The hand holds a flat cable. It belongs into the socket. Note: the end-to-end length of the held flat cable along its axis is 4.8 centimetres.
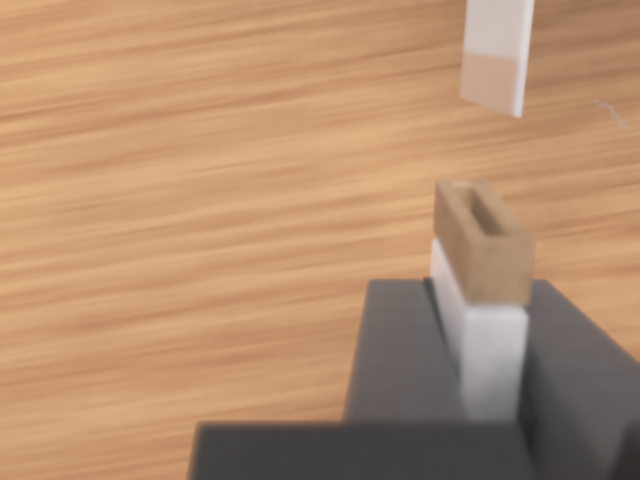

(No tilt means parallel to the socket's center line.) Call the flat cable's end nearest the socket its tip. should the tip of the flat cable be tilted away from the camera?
yes

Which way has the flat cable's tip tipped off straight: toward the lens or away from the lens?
Toward the lens, by 4°.

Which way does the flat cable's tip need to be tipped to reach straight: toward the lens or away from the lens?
Away from the lens, by 4°.
